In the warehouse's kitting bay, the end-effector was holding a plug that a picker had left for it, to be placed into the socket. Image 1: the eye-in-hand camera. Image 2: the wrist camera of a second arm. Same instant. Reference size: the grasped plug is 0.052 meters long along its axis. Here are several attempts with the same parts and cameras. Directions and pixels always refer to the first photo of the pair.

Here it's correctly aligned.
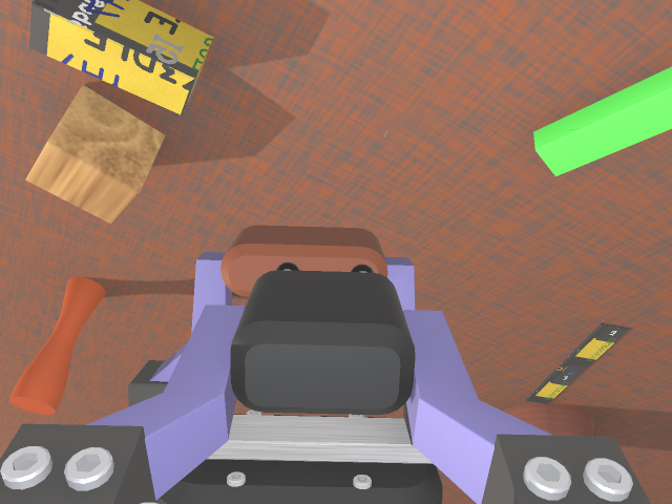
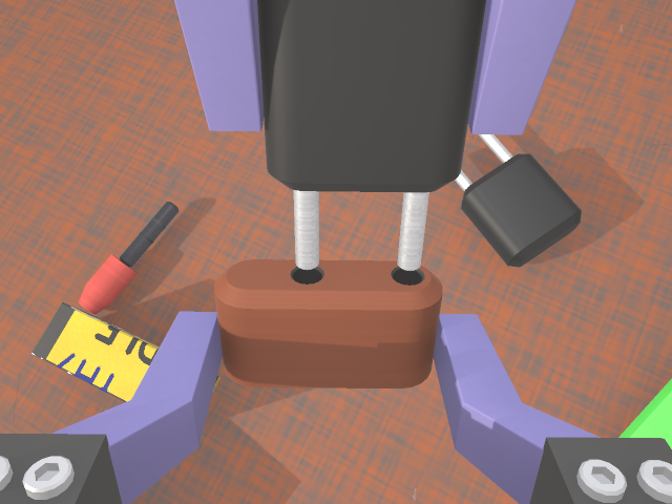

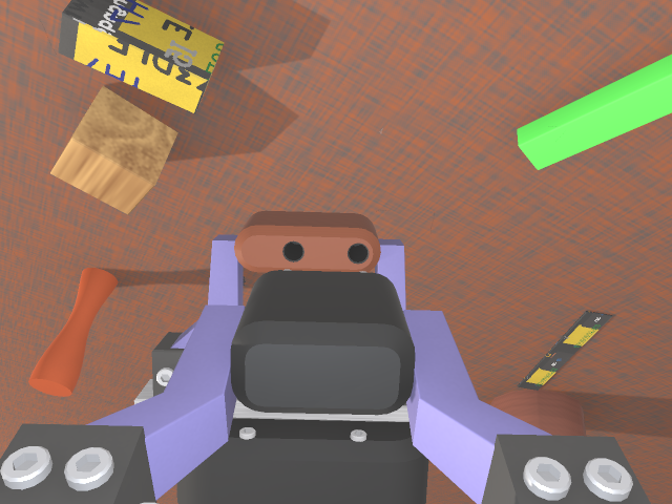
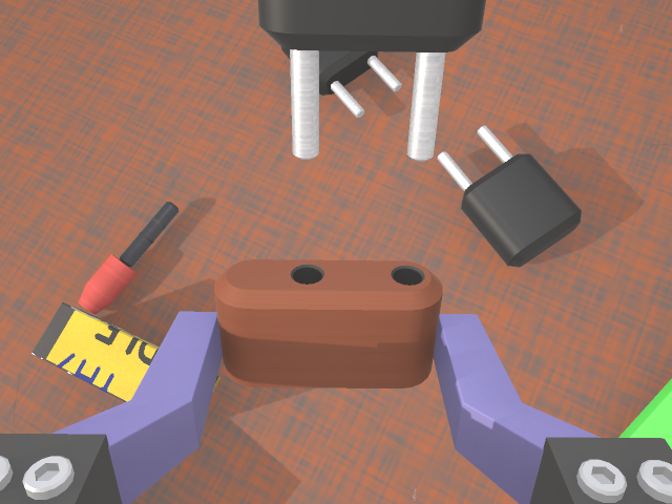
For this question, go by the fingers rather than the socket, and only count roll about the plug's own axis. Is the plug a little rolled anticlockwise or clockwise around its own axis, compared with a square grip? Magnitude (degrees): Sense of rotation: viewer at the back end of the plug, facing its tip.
0 deg
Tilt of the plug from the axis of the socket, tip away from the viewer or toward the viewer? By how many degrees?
0 deg
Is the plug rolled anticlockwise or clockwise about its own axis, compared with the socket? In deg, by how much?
0 deg
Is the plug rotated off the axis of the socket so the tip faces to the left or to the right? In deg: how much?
0 deg
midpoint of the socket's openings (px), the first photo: (325, 252)
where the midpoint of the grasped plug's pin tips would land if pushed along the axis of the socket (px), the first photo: (326, 251)
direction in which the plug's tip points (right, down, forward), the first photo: [-0.01, -0.28, 0.96]
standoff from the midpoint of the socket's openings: 24.1 mm

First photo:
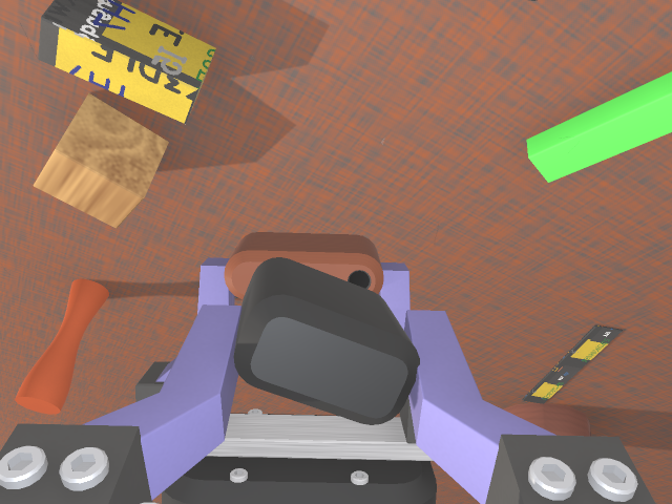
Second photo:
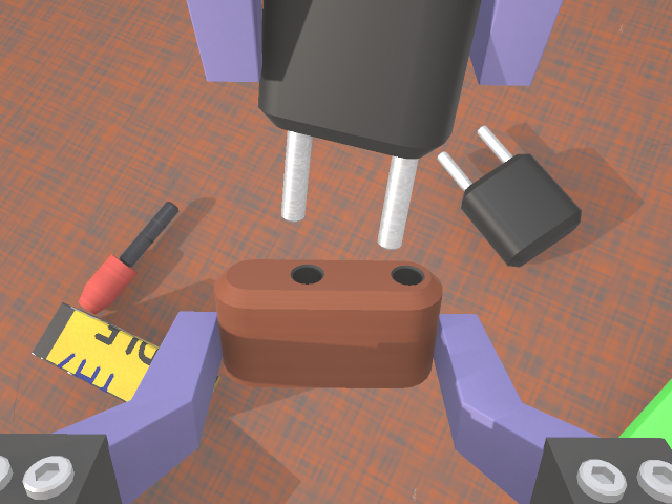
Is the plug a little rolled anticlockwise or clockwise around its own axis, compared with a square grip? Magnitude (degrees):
21 deg clockwise
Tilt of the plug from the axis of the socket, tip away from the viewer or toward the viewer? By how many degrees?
4 deg away
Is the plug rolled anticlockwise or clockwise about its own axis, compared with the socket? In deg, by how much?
22 deg clockwise
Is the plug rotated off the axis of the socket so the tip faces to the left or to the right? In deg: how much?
6 deg left
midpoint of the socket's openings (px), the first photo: (324, 280)
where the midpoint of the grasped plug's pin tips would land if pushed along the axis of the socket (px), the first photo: (310, 274)
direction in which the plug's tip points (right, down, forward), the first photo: [-0.11, -0.21, 0.97]
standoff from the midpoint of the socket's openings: 8.6 mm
